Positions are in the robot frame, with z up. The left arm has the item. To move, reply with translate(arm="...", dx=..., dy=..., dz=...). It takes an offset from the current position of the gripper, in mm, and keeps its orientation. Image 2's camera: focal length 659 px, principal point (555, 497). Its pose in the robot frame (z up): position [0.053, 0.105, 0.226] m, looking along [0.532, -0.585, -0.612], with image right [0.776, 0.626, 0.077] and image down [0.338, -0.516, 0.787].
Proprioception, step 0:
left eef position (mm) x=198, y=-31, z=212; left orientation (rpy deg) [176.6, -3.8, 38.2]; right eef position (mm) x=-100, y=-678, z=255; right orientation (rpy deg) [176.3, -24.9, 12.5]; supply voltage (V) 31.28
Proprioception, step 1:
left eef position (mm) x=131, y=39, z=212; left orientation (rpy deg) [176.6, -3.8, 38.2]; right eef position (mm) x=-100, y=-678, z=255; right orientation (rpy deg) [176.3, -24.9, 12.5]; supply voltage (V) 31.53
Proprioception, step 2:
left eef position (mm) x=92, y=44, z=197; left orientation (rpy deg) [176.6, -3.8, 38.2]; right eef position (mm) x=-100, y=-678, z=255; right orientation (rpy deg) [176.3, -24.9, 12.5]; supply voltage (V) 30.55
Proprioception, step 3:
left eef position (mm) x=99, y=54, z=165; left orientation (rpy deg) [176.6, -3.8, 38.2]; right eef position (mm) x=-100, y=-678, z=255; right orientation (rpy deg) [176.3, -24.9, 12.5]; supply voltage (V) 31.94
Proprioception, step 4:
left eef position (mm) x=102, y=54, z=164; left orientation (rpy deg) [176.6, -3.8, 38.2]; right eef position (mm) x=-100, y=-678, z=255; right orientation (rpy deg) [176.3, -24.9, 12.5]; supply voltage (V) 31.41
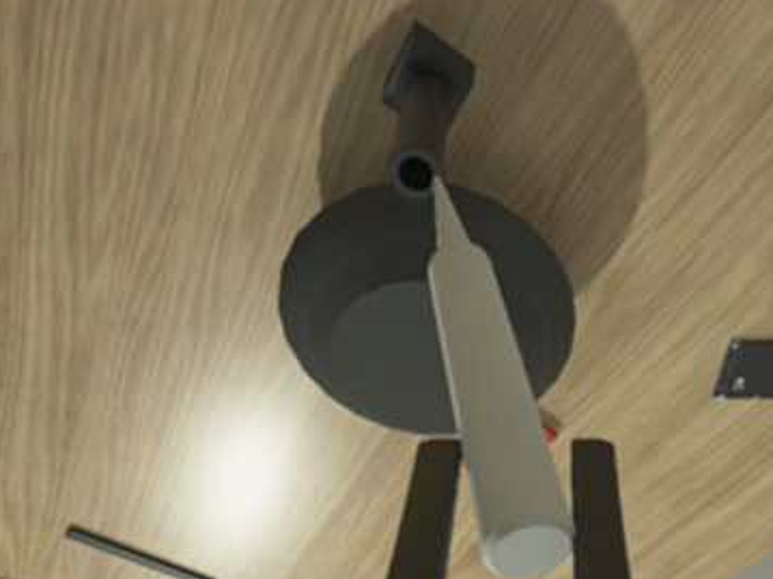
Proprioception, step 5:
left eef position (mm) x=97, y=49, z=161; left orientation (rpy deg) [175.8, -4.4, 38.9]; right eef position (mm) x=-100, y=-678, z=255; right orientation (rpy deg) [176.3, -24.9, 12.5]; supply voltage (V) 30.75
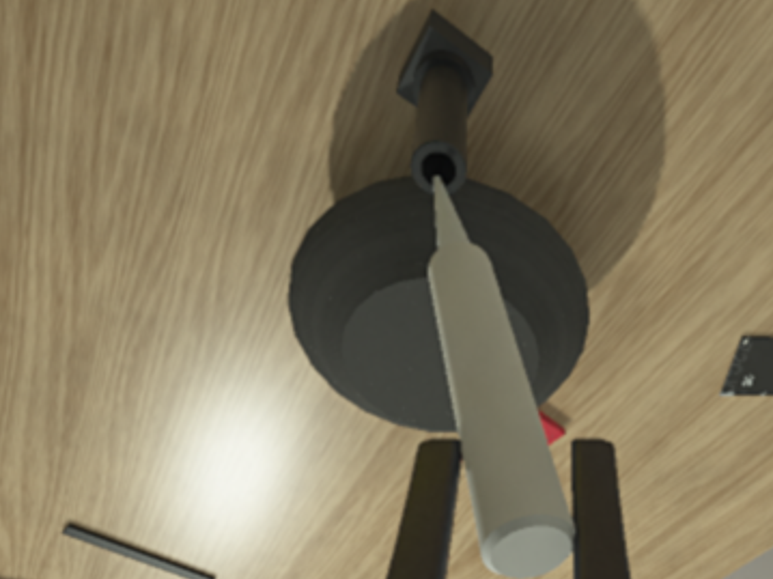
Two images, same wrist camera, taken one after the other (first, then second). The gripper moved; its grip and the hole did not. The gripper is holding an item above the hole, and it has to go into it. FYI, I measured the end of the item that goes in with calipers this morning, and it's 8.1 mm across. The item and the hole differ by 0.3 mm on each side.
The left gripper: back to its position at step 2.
translate(arm="left", dx=-5, dy=-5, dz=36)
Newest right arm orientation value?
[176.3, -24.9, 12.5]
